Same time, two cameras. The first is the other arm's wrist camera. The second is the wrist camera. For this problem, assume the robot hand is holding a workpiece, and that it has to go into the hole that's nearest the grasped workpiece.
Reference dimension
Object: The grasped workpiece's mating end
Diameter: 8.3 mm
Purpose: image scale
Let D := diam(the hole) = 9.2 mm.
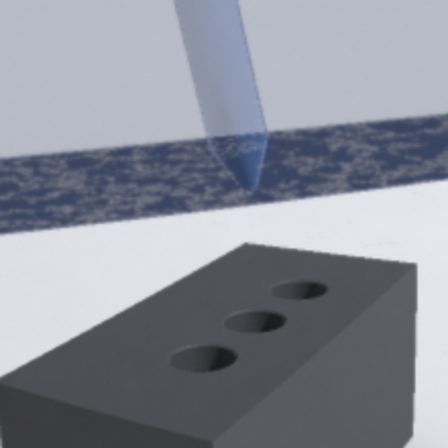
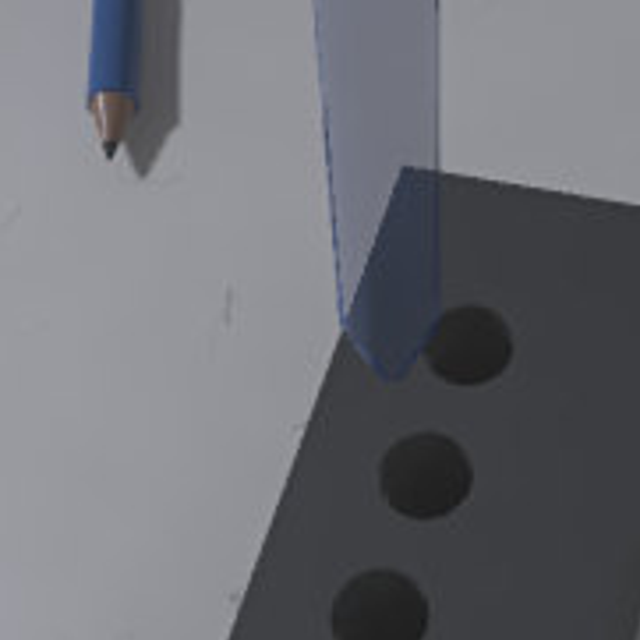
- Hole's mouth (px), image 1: (254, 320)
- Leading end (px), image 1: (249, 188)
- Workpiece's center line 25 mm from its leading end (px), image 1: (210, 22)
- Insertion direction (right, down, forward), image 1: [0.04, 0.98, 0.18]
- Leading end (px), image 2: (392, 373)
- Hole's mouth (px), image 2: (426, 474)
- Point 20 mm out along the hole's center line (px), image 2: (394, 384)
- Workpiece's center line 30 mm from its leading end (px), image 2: (380, 93)
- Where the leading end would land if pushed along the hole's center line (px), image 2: (425, 467)
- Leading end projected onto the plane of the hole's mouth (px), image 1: (254, 322)

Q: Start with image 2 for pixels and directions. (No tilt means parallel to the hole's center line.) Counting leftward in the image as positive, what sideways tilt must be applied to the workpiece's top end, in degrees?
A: 11°

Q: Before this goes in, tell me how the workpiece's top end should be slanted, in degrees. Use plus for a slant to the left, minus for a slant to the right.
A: +11°

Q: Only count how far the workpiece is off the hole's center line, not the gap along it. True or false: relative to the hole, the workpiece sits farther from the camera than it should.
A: True

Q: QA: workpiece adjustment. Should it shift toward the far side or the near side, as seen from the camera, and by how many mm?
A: Near side, 1 mm

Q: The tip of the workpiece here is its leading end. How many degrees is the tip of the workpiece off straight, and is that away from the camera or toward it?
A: 10°, toward the camera
